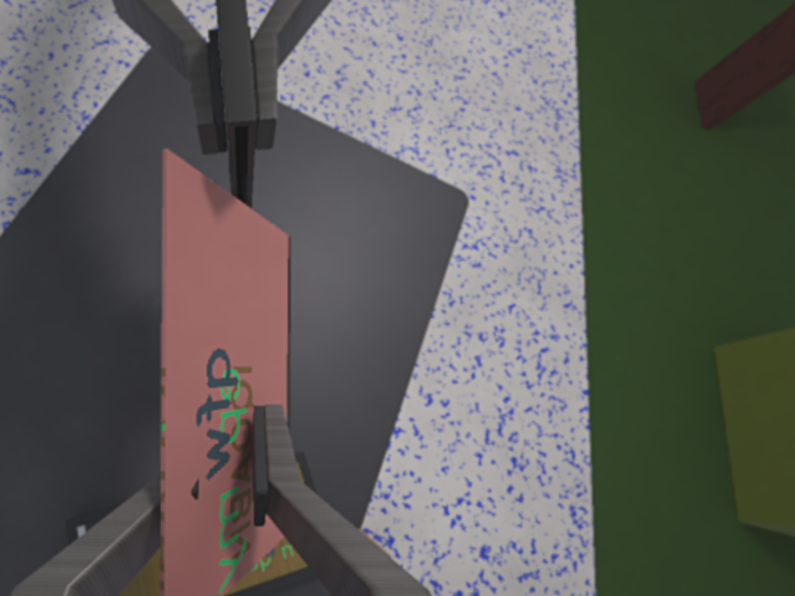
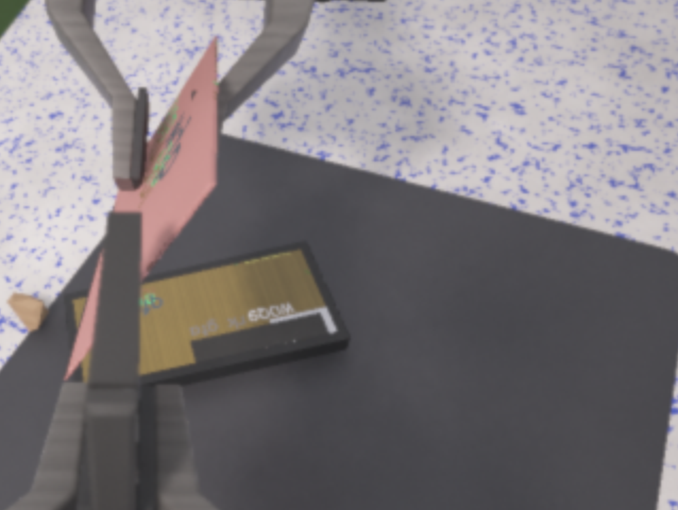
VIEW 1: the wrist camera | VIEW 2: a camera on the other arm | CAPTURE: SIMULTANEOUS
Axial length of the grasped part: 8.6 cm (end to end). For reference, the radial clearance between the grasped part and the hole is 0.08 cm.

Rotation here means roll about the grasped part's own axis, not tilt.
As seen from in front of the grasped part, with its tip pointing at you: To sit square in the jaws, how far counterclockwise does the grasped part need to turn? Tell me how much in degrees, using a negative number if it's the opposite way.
29.7
